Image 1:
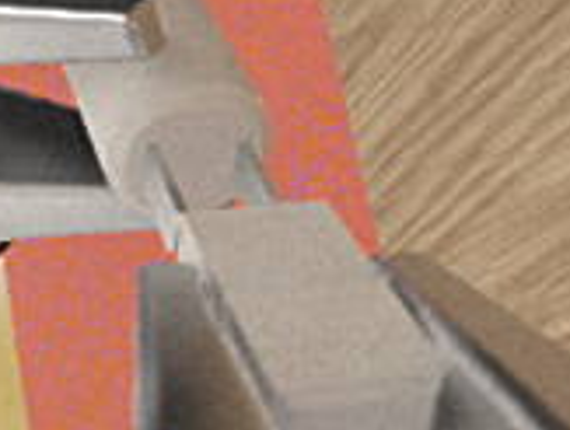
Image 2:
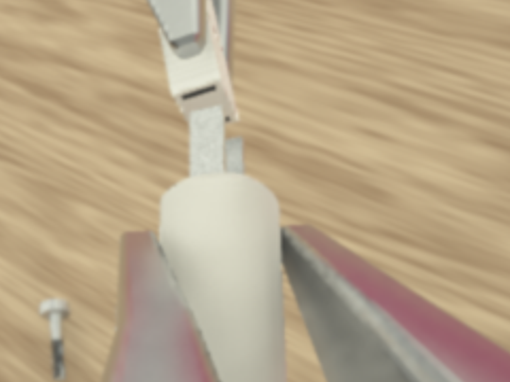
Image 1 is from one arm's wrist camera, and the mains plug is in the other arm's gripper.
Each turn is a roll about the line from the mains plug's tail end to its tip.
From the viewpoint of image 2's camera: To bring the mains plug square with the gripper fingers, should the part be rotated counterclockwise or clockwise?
clockwise
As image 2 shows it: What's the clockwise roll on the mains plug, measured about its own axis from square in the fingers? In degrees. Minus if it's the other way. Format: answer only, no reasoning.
-29
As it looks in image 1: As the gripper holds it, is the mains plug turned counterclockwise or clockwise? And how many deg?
clockwise, 29 deg
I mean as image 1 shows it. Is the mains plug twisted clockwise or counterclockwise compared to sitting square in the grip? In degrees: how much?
clockwise, 29 deg
